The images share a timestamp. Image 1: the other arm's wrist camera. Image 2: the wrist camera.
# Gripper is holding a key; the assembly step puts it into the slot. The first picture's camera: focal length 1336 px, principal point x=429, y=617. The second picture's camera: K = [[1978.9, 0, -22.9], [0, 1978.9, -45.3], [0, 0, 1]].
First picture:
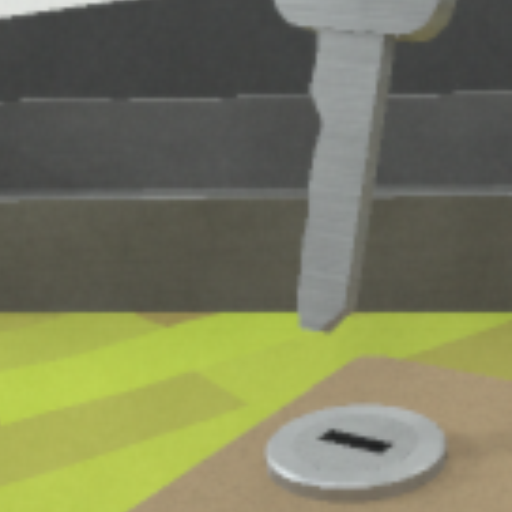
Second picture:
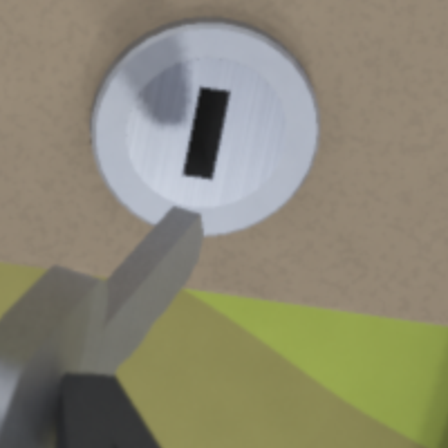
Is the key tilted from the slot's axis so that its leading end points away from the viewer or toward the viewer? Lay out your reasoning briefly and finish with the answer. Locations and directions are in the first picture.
If it were straight, the key would be seen about 69° from end-on
It's seen about 86° from end-on
Its tail end leans 86 - 69 = 17° away from the viewer, so its leading end points toward the viewer
Answer: Toward
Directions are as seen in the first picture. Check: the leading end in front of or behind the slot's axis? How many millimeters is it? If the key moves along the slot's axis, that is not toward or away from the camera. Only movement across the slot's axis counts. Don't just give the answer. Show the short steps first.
The first picture: leading end at x=314, y=330, slot at x=355, y=441
The second picture: leading end at x=187, y=242, slot at x=206, y=133
Let g be the gap along the axis, d the offset away from the first picture's camera, and s the offset to the right in the first picture
s ≈ -3.5 mm
In the first picture it looks 12.4 mm out along the axis: 0.9 g + 0.44 d + 0.01 s = 12.4
In the second picture it looks -3.9 mm across the axis (right is positive): -0.99 d - 0.17 s = -3.9
Solving: g = 11.6 mm, d = 4.5 mm
Answer: 4.5 mm behind
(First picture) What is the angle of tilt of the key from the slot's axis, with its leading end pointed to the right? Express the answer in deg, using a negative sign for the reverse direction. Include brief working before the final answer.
Leading end at x=314, y=330
30 mm back along its center line: x=355, y=38
If it were straight, that would be at x=288, y=36
The difference has a component of 67.6 px to the right
At about 9.98 px/mm, that's 67.6 / 9.98 = 6.8 mm
Its tail end leans asin(6.8 / 30) = 13° that way, so its leading end points to the left
Answer: -13
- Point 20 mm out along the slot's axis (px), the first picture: x=342, y=266
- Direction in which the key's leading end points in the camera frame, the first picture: [-0.16, 0.95, 0.26]
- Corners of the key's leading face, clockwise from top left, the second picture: x=176, y=225, x=204, y=233, x=198, y=260, x=171, y=251
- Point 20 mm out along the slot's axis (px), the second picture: x=232, y=228
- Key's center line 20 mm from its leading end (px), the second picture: x=113, y=331
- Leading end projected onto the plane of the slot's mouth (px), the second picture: x=175, y=187
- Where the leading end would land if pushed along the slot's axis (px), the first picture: x=323, y=426
